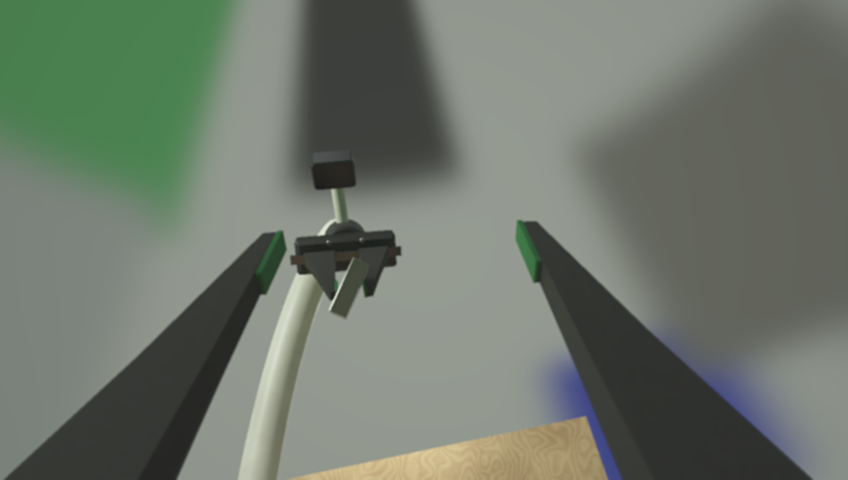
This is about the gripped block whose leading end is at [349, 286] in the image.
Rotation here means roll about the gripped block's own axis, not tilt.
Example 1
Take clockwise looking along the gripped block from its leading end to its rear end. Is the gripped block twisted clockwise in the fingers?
yes
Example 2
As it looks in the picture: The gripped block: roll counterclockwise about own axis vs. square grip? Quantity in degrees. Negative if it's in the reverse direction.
-29
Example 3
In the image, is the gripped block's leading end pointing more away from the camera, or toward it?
toward
